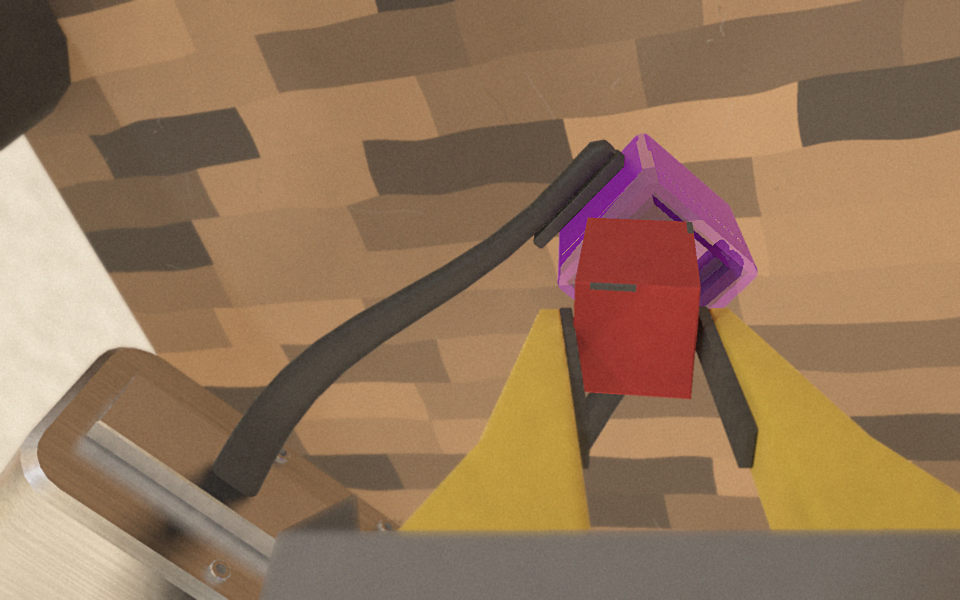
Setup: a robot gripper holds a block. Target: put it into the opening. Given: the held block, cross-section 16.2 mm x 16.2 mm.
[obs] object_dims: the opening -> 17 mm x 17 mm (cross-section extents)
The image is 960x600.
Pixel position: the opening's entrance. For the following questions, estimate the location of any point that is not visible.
[656, 277]

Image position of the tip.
[636, 267]

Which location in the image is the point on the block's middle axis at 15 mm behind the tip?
[635, 303]

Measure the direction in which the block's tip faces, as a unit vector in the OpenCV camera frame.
[0.16, -0.37, 0.91]

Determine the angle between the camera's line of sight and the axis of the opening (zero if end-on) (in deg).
24°

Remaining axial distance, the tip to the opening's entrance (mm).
2.6 mm

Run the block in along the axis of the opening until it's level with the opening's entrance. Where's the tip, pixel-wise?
[635, 261]

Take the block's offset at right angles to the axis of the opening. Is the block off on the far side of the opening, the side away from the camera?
No

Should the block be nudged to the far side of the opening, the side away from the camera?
Yes

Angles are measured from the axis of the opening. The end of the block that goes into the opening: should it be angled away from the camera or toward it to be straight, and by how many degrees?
Toward the camera, 4°

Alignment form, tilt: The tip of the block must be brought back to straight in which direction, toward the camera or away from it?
The tip must be brought back 4° toward the camera.

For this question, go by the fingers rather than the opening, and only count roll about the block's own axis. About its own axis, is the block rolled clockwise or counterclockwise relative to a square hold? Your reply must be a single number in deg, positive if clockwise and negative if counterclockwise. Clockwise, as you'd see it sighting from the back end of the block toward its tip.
0

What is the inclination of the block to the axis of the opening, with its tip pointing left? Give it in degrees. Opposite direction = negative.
-4

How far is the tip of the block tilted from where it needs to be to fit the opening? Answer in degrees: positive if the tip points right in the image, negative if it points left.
+4°
